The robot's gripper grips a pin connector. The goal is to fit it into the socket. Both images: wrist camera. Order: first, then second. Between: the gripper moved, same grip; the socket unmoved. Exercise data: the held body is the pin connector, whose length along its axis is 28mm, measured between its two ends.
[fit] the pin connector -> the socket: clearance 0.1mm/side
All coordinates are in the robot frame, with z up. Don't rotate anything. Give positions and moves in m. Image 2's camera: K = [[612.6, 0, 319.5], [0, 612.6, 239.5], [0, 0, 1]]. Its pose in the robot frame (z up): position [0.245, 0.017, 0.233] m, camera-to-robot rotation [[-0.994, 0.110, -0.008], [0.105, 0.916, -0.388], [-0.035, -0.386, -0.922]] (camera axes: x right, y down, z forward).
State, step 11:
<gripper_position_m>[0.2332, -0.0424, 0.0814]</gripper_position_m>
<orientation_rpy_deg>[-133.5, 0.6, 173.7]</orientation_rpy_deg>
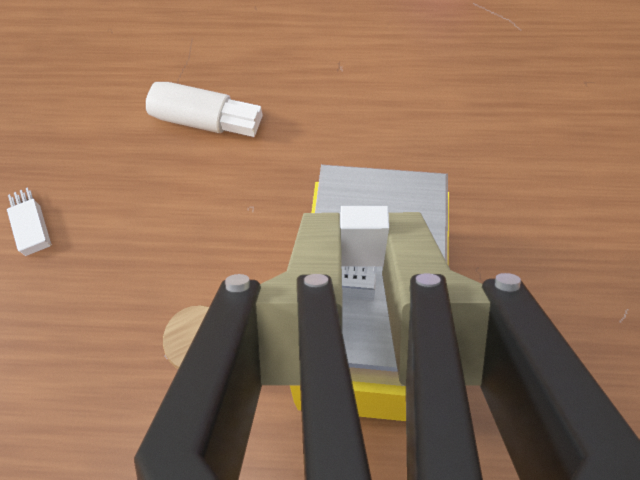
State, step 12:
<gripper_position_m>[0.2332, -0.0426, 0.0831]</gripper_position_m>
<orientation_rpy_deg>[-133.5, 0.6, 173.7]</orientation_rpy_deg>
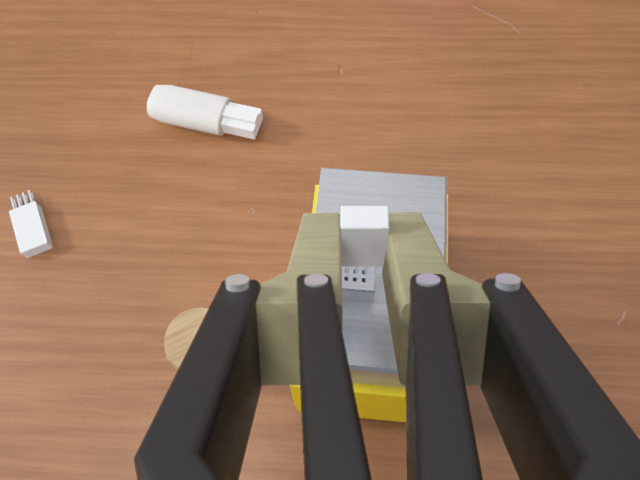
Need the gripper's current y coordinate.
-0.0426 m
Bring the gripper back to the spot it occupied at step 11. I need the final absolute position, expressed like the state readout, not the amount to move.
[0.2332, -0.0424, 0.0814]
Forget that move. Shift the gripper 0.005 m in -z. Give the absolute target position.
[0.2332, -0.0426, 0.0781]
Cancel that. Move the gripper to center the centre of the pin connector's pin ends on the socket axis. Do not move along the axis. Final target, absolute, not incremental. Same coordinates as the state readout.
[0.2353, -0.0456, 0.0828]
